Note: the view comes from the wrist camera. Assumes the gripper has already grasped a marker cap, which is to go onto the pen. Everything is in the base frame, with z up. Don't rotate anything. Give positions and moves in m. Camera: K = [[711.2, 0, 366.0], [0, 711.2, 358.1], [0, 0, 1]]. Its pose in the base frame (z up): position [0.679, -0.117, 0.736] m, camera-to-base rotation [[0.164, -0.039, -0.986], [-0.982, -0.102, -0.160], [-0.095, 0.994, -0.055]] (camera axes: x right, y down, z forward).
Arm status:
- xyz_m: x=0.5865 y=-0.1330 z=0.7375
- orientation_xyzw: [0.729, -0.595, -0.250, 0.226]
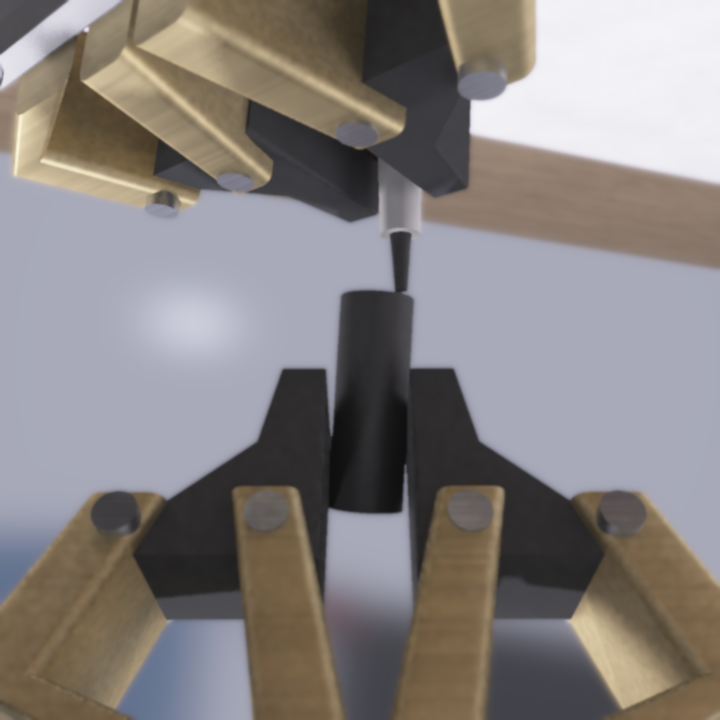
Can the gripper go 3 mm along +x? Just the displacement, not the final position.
x=0.0030 y=0.0000 z=0.0000

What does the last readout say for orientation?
[0.729, -0.595, -0.250, 0.226]

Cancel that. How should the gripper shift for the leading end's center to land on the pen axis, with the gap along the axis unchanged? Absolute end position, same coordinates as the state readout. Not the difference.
x=0.5873 y=-0.1360 z=0.7372
